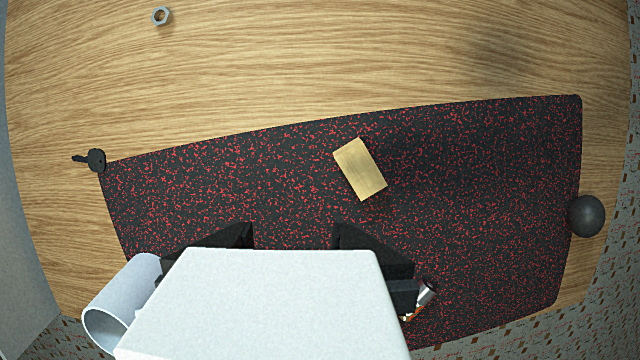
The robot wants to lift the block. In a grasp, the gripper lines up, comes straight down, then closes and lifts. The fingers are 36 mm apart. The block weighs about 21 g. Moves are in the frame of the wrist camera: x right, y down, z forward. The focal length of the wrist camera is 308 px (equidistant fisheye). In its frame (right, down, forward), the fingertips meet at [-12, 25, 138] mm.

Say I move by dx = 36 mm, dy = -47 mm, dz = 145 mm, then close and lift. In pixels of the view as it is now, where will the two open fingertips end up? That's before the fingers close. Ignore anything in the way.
[326, 155] and [364, 155]

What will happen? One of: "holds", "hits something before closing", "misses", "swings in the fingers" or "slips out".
hits something before closing
